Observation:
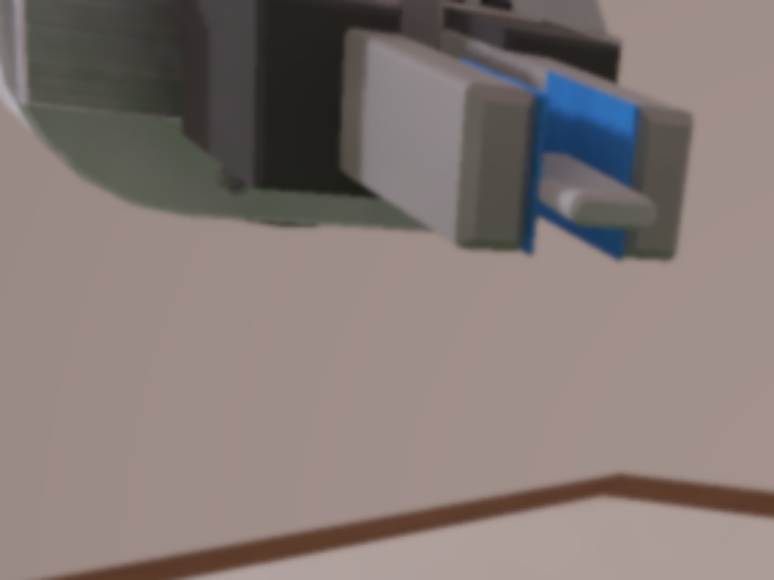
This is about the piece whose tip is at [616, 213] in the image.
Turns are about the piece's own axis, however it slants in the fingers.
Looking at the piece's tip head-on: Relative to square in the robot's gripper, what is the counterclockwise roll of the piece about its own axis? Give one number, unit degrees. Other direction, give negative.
1
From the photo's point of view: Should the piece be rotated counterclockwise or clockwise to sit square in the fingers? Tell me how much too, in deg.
1° clockwise
